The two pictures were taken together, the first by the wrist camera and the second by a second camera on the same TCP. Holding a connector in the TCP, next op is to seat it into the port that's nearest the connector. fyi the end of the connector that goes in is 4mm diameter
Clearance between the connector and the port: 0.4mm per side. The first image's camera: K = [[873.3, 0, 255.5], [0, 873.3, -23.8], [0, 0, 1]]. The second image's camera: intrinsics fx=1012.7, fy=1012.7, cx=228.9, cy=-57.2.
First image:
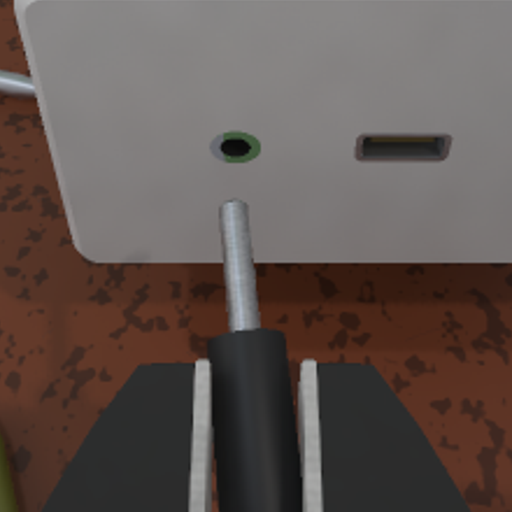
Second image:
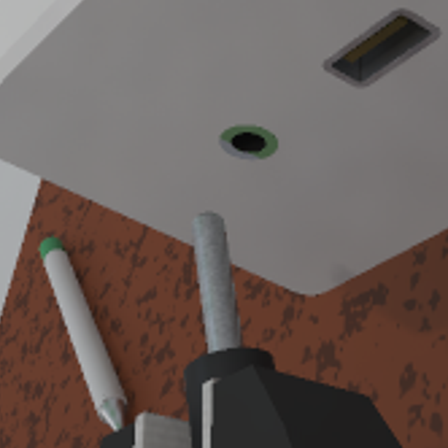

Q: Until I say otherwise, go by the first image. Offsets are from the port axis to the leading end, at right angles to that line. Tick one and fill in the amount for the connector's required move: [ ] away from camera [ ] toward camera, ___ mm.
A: Away from camera, 5.0 mm
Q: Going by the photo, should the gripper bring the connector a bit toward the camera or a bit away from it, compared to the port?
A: A bit away from the camera, 5.0 mm.
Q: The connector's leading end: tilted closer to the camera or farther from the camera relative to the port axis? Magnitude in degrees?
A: closer, 12 degrees
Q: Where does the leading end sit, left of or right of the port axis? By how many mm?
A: left, 0.3 mm
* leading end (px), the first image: (232, 203)
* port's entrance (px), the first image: (235, 147)
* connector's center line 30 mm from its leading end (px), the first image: (256, 446)
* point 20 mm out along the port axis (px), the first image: (232, 266)
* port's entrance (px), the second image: (248, 142)
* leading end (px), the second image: (206, 218)
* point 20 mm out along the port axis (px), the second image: (236, 283)
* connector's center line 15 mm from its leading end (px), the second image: (224, 339)
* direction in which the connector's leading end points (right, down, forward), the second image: [-0.15, -0.71, 0.68]
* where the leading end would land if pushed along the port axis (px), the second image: (217, 127)
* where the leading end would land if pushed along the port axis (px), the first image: (234, 126)
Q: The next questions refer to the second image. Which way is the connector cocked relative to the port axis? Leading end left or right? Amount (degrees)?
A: left, 14 degrees
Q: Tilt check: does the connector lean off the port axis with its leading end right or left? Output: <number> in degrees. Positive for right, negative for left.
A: -14
